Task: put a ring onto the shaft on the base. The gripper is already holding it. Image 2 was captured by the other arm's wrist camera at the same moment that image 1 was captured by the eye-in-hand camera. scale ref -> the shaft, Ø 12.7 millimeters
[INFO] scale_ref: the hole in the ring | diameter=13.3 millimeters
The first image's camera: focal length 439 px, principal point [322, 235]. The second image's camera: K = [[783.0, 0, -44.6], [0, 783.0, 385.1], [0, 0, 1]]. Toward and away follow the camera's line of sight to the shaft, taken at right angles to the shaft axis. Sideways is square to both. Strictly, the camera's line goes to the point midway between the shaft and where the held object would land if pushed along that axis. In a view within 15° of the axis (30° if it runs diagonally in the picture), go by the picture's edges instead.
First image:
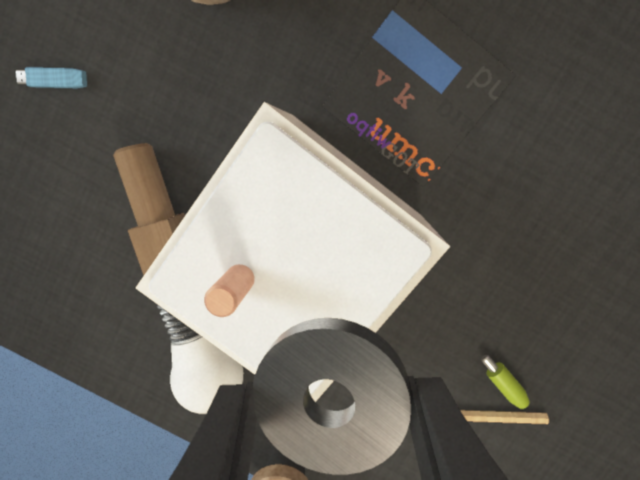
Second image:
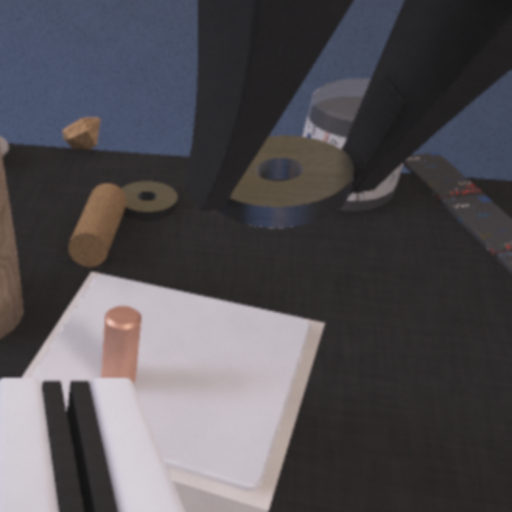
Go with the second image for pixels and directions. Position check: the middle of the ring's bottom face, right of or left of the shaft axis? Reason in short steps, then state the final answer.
Leading end at [277, 190], shaft at [123, 314]
Gap along the axis ≈ 43.9 mm
Pushed straight on, it lands at [252, 304]
Its miss has a component of 126.7 px right
Scale that way ≈ 3.01 px/mm
Offset = 126.7 / 3.01 = 42.1 mm
So: right
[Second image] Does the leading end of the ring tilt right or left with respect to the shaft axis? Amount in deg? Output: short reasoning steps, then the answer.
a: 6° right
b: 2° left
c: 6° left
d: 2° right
Leading end at [277, 190]
10 mm back along its center line: [280, 161]
If it were straight, that would be at [284, 160]
The difference has a component of 3.7 px left
At about 3.6 px/mm, that's 3.7 / 3.6 = 1.0 mm
Its back end leans asin(1.0 / 10) = 6° that way, so its leading end points right
So: a
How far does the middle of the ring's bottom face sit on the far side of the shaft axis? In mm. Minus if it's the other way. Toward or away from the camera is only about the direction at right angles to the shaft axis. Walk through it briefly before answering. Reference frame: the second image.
The second image: leading end at [277, 190], shaft at [123, 314]
The first image: leading end at [333, 388], shaft at [219, 302]
Let g be the gap along the axis, d the offset away from the second image's camera, and s the offset to the right in the second image
s ≈ 42.1 mm
In the second image it looks 40.3 mm out along the axis: 0.78 g + 0.62 d - 0.06 s = 40.3
In the first image it looks -1.2 mm out along the axis: 0.45 g - 0.87 d - 0.22 s = -1.2
Solving: g = 44.1 mm, d = 13.6 mm
So: 13.6
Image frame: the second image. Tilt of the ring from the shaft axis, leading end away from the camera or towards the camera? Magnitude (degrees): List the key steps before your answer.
Leading end at [277, 190]
10 mm back along its center line: [280, 161]
If it were straight, that would be at [284, 160]
The difference has a component of 0.8 px towards the camera
At about 1.62 px/mm, that's 0.8 / 1.62 = 0.5 mm
Its back end leans asin(0.5 / 10) = 3° that way, so its leading end points away from the camera
So: away, 3°
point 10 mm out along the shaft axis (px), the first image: [211, 312]
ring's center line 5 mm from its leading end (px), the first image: [330, 398]
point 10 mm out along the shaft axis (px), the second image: [125, 291]
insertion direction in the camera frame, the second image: [0.09, 0.72, 0.68]
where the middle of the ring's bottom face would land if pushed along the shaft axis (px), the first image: [339, 322]
